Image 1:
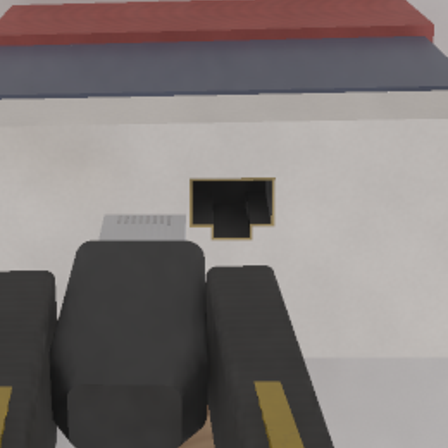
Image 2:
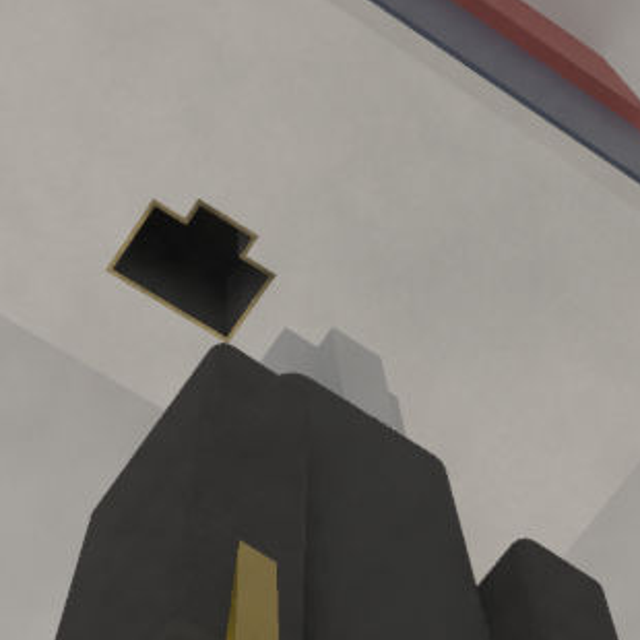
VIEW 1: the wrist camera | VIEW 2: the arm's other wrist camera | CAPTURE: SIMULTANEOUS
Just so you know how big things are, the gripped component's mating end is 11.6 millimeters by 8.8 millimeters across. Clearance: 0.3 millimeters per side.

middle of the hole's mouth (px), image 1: [232, 202]
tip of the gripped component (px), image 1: [145, 235]
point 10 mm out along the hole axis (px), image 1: [234, 226]
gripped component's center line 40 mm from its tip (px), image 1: [129, 376]
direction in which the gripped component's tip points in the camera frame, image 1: [0.06, -0.37, 0.93]
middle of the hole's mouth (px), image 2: [191, 272]
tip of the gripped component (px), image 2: [319, 390]
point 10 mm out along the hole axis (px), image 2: [189, 313]
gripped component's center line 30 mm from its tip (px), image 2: [341, 566]
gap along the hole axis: 0.0115 m
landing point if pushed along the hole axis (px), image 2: [313, 339]
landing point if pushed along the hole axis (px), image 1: [148, 207]

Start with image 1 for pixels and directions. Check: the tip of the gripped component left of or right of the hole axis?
left

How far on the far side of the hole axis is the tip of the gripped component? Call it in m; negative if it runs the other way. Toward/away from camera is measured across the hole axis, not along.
+0.0008

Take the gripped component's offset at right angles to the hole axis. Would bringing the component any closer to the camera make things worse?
No

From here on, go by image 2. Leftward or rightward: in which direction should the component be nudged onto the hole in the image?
Leftward

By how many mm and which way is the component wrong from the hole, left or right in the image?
10.7 mm right
